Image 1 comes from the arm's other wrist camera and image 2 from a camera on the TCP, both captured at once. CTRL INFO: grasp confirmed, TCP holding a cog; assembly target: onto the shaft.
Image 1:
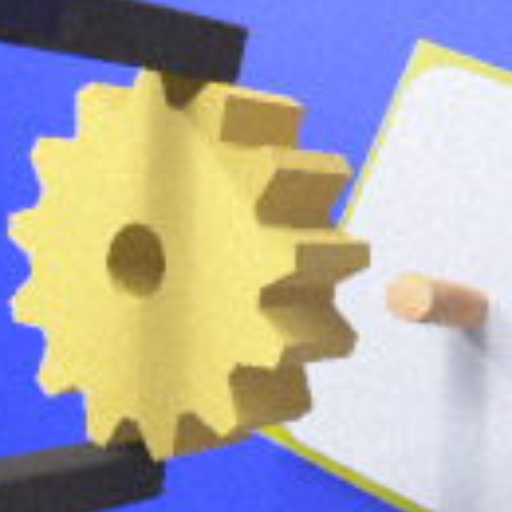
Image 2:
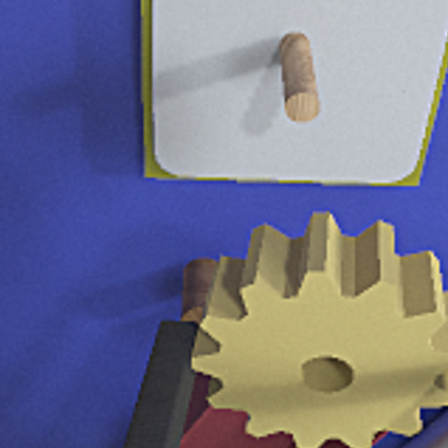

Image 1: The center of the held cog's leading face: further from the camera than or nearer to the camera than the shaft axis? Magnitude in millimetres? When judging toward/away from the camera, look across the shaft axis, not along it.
Nearer, 0.1 mm
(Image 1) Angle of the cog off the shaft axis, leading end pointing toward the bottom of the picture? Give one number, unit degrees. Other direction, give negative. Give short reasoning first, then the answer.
Leading end at (216, 261)
10 mm back along its center line: (170, 262)
If it were straight, that would be at (179, 254)
The difference has a component of 9.5 px toward the bottom of the picture
At about 7.44 px/mm, that's 9.5 / 7.44 = 1.3 mm
Its back end leans asin(1.3 / 10) = 7° that way, so its leading end points toward the top of the picture
Final answer: -7
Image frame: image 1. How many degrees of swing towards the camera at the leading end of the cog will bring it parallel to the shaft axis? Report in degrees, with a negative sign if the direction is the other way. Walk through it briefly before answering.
Leading end at (216, 261)
10 mm back along its center line: (170, 262)
If it were straight, that would be at (179, 254)
The difference has a component of 7.5 px further from the camera
At about 6.17 px/mm, that's 7.5 / 6.17 = 1.2 mm
Its back end leans asin(1.2 / 10) = 7° that way, so its leading end points nearer to the camera
Final answer: -7
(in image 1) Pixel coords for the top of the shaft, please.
(408, 297)
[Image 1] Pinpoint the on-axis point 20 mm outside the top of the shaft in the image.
(370, 290)
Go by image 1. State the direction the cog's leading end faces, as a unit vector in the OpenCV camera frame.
[0.41, 0.01, 0.91]
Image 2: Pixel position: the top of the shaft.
(302, 108)
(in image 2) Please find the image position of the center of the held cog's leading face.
(329, 313)
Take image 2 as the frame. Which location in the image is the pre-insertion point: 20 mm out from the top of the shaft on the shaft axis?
(307, 149)
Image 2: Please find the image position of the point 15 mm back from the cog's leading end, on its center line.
(327, 366)
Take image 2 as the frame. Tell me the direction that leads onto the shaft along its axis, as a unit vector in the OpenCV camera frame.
[-0.12, -0.60, 0.79]
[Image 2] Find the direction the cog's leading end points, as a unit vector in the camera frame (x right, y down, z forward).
[0.02, -0.52, 0.86]
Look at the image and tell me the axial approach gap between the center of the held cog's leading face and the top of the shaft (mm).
76.9 mm
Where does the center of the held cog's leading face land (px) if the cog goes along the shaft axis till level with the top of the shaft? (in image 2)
(302, 108)
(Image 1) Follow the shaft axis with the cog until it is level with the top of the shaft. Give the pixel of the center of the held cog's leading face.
(408, 297)
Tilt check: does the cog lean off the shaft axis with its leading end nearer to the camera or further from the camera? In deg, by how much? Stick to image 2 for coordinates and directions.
Further, 7 deg
